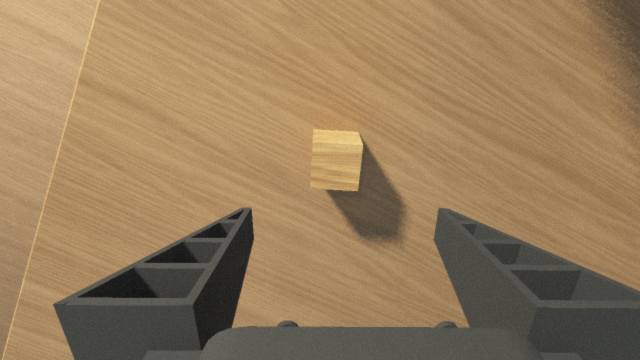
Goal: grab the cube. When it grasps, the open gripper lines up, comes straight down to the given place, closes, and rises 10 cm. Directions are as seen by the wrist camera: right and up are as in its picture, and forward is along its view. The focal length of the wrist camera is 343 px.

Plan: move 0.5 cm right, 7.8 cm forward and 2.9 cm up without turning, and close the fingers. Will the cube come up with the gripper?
Yes
